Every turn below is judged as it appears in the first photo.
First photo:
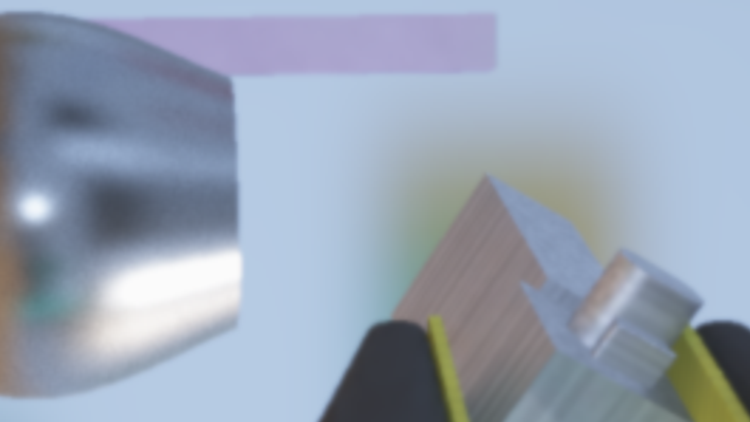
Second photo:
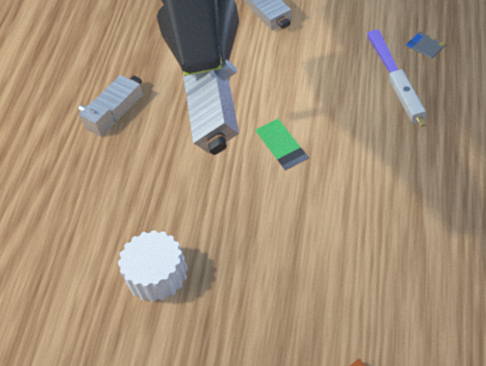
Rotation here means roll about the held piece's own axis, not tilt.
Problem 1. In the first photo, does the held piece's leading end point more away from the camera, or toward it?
away
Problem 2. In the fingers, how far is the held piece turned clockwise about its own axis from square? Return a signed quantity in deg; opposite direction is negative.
+31
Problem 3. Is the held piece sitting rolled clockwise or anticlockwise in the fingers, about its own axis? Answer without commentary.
clockwise
